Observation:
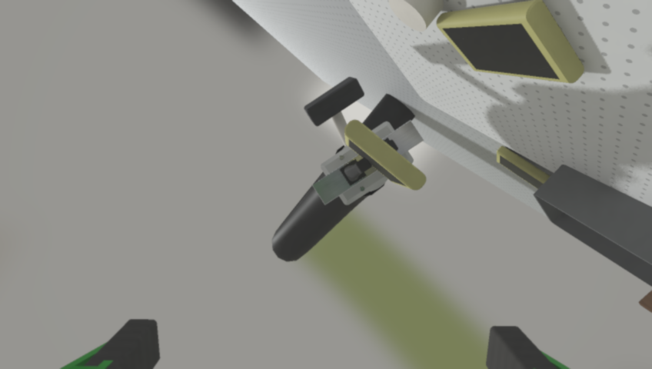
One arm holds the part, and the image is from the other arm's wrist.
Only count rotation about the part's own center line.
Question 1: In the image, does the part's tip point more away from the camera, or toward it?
Toward

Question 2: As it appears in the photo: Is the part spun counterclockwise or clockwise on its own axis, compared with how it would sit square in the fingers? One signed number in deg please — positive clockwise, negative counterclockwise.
-17
